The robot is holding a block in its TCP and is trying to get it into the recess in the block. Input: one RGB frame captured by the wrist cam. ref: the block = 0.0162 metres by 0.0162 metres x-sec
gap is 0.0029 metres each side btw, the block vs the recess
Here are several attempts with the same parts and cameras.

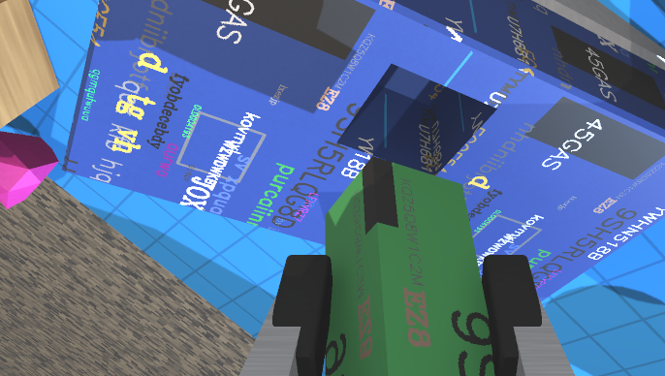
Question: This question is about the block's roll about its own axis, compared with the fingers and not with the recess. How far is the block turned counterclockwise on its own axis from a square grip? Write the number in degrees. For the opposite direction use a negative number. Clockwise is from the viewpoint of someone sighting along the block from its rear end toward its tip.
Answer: -31.0

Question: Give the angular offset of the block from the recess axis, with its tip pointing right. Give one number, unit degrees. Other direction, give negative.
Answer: -4.1

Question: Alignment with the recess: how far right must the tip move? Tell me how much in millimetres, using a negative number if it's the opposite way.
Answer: +4.3
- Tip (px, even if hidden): [392, 195]

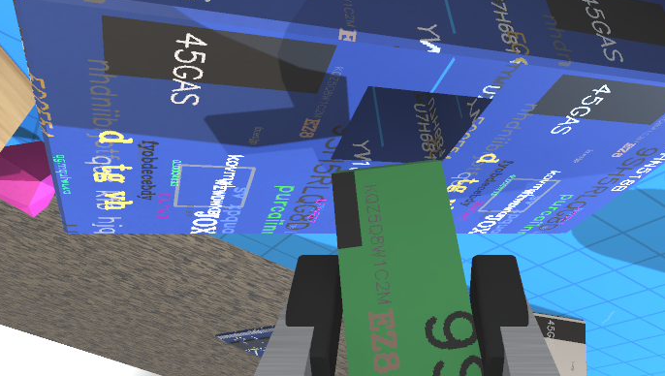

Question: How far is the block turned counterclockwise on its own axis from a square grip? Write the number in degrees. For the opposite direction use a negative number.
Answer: -0.6

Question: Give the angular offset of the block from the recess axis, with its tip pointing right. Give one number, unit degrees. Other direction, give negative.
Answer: +0.8

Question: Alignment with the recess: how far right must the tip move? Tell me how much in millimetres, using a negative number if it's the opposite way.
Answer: +5.2
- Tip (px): [387, 188]

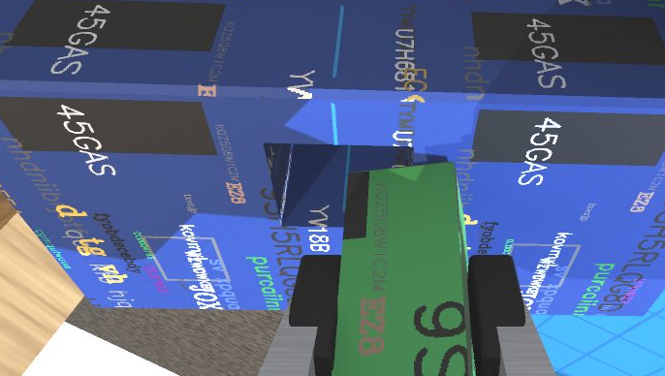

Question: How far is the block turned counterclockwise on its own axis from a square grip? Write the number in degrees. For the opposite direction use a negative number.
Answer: +9.9

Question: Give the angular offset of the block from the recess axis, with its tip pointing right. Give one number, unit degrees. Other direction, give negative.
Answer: +0.1

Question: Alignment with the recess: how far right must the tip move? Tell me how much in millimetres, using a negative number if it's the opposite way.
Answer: -10.9
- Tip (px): [409, 194]

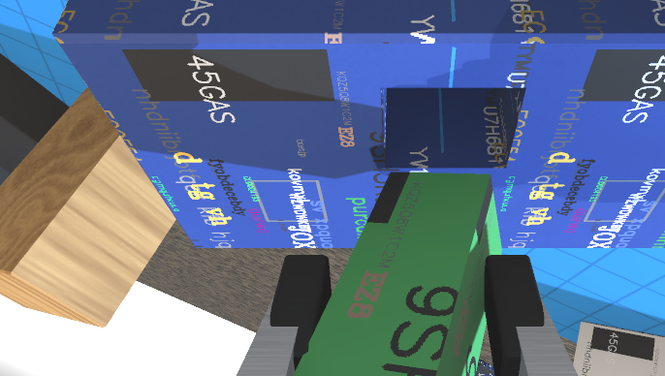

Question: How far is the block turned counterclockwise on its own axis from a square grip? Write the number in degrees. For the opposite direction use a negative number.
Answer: +11.8

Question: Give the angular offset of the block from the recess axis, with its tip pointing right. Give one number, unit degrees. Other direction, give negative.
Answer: +14.7

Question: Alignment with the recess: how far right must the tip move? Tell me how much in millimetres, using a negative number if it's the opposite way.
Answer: +0.7
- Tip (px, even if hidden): [448, 208]

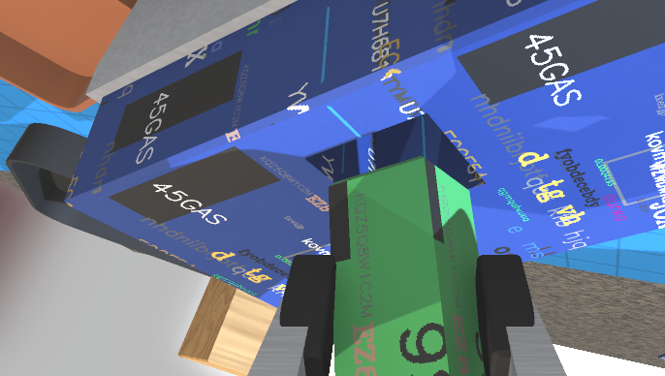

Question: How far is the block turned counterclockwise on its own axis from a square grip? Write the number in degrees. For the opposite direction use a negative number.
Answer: +28.2

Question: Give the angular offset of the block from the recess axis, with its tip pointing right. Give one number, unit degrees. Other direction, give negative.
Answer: -3.6

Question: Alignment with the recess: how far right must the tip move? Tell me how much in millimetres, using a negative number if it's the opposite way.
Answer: -0.3
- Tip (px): [400, 183]

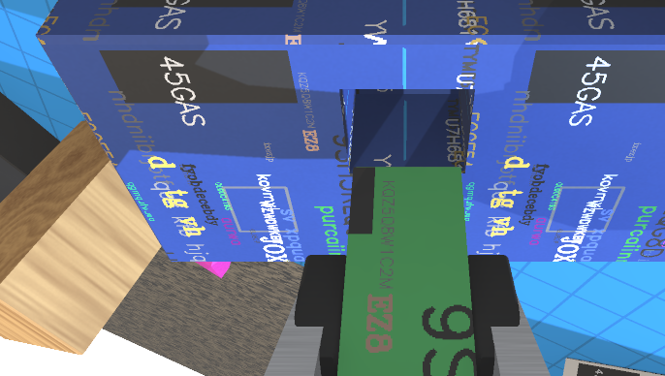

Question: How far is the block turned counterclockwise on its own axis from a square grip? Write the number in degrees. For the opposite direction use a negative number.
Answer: 0.0

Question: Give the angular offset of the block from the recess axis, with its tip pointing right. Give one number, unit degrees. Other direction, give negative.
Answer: 0.0

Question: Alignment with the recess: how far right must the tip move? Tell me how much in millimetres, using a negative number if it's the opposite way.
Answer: 0.0
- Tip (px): [407, 194]

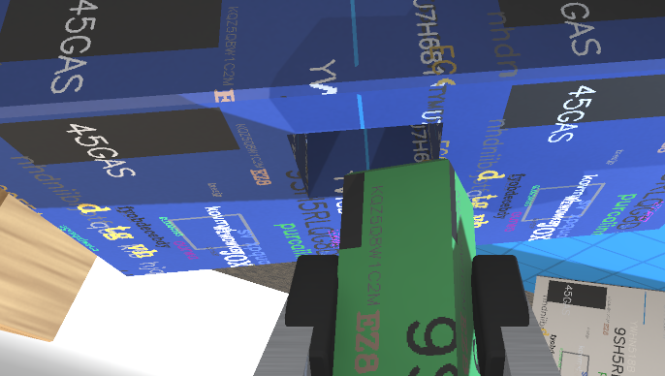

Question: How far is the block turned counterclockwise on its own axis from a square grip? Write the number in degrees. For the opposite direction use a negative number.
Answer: +17.7

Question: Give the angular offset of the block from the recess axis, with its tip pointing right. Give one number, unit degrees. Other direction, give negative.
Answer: +5.6

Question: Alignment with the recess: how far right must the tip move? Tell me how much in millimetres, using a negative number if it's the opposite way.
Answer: -6.3
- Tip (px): [411, 186]

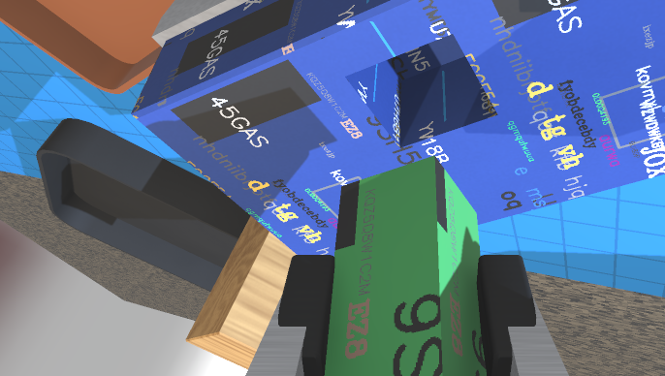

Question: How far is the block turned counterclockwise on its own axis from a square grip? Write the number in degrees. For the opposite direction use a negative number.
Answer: +27.2

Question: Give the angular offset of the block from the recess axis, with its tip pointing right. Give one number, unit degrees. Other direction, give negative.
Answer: -0.6

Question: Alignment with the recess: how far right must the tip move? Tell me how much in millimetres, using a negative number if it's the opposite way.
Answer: +2.2
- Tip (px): [410, 196]
